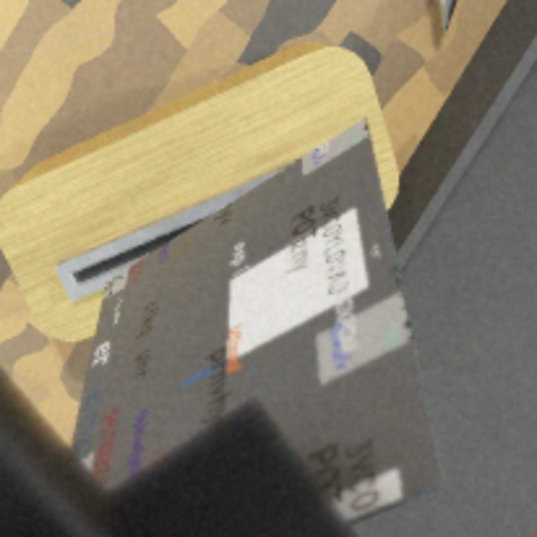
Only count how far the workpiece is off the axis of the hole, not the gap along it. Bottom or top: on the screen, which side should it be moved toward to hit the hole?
bottom
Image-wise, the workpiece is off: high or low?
High
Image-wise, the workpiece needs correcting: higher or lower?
Lower
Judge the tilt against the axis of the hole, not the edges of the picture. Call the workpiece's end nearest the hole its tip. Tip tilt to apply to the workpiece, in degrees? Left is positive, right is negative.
+2.6°
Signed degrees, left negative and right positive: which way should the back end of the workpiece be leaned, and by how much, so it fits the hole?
+2.6°
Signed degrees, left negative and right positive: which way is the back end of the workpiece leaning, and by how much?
-2.6°
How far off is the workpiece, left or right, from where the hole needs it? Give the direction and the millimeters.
3.8 mm right
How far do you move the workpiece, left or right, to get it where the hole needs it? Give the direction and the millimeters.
3.8 mm left
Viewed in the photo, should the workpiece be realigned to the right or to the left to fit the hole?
Left
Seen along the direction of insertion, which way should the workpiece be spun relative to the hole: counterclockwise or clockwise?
It should be spun clockwise.
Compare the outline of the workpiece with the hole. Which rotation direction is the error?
Counterclockwise
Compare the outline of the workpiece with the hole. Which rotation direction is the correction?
Clockwise
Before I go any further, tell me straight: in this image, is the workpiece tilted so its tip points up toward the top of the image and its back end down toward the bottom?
Yes
